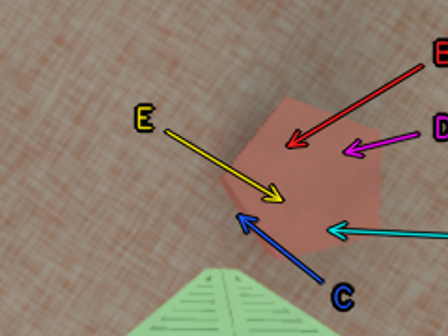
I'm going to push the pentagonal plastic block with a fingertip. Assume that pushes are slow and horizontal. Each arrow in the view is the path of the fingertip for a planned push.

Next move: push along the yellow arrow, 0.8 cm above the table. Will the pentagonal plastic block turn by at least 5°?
Yes
